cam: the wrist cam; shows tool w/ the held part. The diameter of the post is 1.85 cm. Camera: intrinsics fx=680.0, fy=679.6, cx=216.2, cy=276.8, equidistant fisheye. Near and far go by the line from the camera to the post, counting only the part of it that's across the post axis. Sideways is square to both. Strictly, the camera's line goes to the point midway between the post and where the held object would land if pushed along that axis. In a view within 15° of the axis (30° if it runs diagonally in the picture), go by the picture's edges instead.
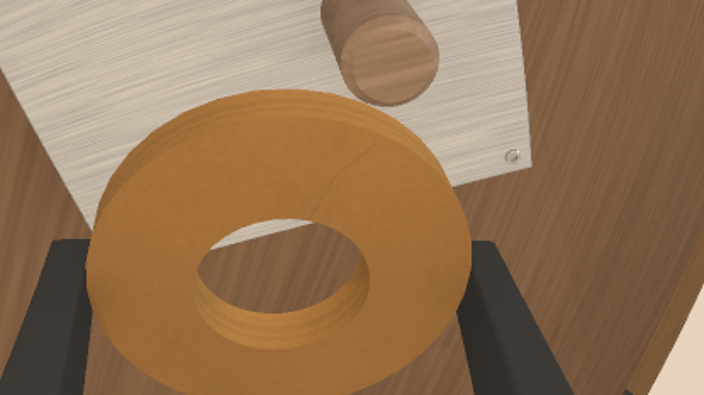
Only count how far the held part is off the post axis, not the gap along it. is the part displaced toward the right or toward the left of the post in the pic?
toward the left

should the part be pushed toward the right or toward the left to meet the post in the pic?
toward the right
